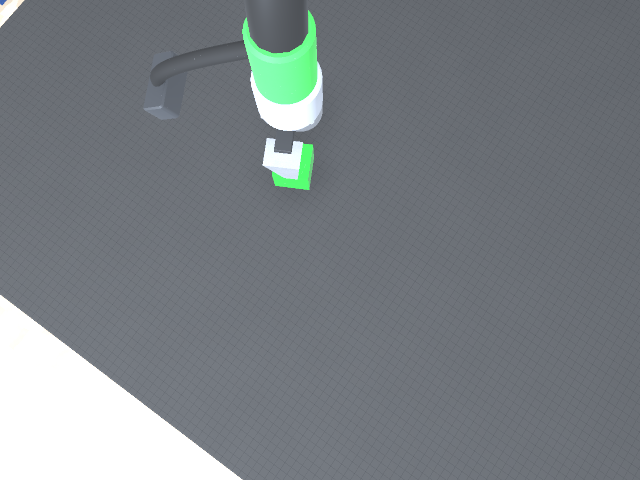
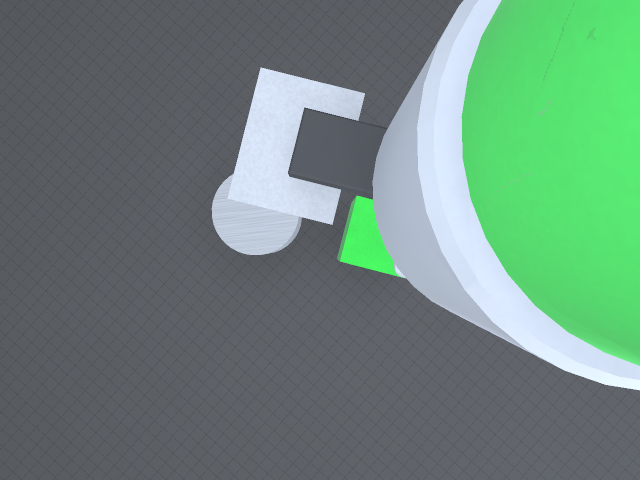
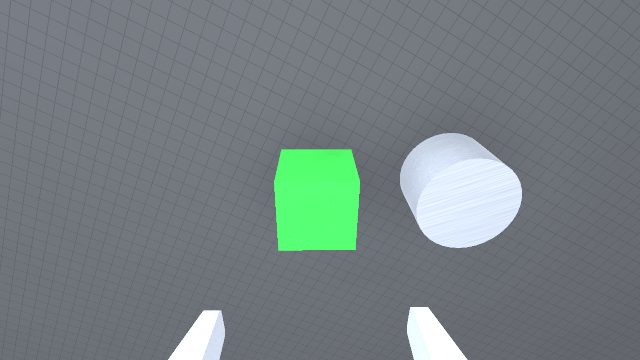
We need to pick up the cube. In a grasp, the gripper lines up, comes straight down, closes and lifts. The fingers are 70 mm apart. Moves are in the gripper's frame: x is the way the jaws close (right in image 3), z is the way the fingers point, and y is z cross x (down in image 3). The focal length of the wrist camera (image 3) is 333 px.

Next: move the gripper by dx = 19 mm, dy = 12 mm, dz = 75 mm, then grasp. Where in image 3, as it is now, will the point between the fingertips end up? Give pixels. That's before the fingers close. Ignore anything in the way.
[346, 228]

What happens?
A finger hits the cube on the way in.
